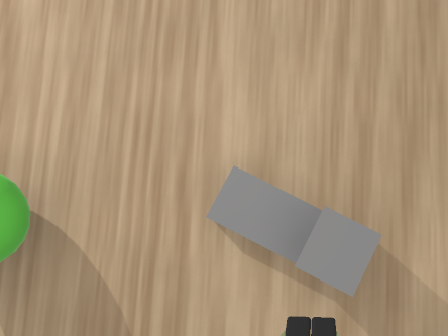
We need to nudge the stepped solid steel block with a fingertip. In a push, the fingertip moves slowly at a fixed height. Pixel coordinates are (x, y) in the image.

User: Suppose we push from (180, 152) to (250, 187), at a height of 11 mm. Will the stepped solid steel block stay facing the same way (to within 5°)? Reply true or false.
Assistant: true
